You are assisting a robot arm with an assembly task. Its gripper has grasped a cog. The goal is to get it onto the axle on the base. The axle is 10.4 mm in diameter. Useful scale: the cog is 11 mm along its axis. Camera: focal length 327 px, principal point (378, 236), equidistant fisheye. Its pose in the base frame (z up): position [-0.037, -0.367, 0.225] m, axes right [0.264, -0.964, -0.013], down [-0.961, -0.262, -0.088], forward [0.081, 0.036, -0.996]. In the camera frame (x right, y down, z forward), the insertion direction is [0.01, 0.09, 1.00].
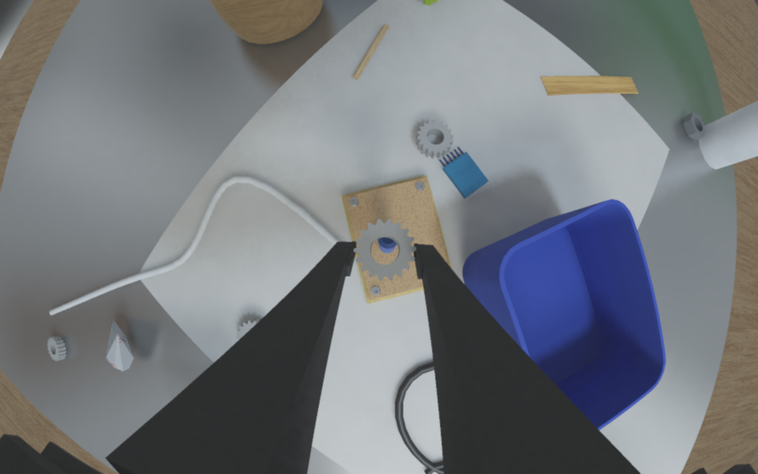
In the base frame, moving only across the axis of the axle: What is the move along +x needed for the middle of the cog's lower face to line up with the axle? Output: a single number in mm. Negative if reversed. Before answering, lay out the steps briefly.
Move right ≈ 1.7 mm, along [0.26, -0.96, 0.00]
Move down in the image ≈ -6.6 mm, along [-0.96, -0.26, 0.00]
x: 1.7 × 0.26 + -6.6 × -0.96 = 6.8 mm
=> 6.8

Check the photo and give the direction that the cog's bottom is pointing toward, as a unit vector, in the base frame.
[0.00, 0.00, -1.00]

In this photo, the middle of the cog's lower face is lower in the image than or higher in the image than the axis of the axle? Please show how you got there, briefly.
Bottom at (384, 250), axle at (388, 237)
Gap along the axis ≈ 6.3 mm
Pushed straight on, it lands at (384, 251)
Its miss has a component of 14.0 px down in the image
Scale that way ≈ 2.12 px/mm
Offset = 14.0 / 2.12 = 6.6 mm
=> lower

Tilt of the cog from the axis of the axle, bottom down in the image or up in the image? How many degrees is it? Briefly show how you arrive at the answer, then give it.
Bottom at (384, 250)
10 mm back along its center line: (385, 249)
If it were straight, that would be at (384, 249)
The difference has a component of 0.0 px up in the image
At about 2.37 px/mm, that's 0.0 / 2.37 = 0.0 mm
Its tail end leans asin(0.0 / 10) = 0° that way
=> 0°

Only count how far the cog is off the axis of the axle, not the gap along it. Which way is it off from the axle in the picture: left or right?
Left

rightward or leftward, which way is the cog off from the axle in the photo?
leftward

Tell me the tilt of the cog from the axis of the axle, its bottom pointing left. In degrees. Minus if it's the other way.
0

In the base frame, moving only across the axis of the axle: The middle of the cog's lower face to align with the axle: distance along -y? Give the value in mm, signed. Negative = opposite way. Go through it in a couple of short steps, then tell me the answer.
Move right ≈ 1.7 mm, along [0.26, -0.96, 0.00]
Move down in the image ≈ -6.6 mm, along [-0.96, -0.26, 0.00]
y: 1.7 × -0.96 + -6.6 × -0.26 = 0.1 mm
=> -0.1

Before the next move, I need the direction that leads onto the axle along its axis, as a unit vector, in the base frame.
[0.00, 0.00, -1.00]

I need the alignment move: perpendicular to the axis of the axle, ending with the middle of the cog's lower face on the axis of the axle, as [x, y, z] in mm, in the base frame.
[6.8, 0.1, 0.0]
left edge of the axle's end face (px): (381, 237)
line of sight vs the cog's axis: 3°
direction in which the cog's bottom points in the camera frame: [0.01, 0.09, 1.00]
